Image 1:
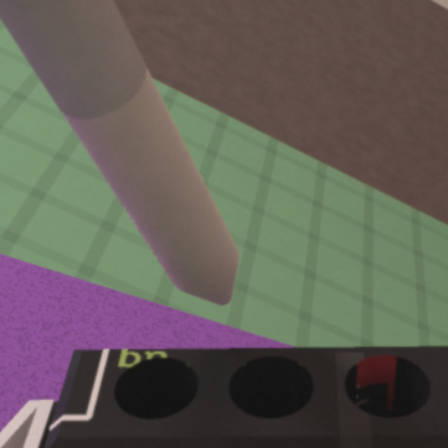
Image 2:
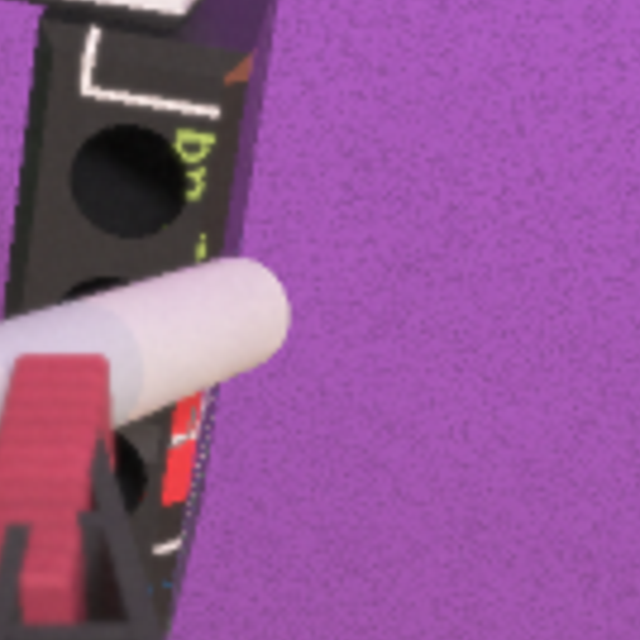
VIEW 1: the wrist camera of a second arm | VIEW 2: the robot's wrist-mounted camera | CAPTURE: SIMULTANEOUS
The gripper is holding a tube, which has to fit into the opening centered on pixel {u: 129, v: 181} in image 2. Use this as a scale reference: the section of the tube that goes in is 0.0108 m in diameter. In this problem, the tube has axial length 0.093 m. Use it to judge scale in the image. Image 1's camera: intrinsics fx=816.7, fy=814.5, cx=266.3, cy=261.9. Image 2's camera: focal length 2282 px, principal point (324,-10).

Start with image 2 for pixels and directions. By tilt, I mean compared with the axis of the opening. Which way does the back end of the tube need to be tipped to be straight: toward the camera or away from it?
The back end needs to be tipped away from the camera.
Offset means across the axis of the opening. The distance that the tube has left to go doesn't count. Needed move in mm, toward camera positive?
6 mm
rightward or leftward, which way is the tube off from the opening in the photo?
rightward
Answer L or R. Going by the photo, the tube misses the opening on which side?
R
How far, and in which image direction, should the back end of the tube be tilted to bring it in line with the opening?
18.2° to the right
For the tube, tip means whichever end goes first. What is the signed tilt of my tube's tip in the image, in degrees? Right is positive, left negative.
18.2°
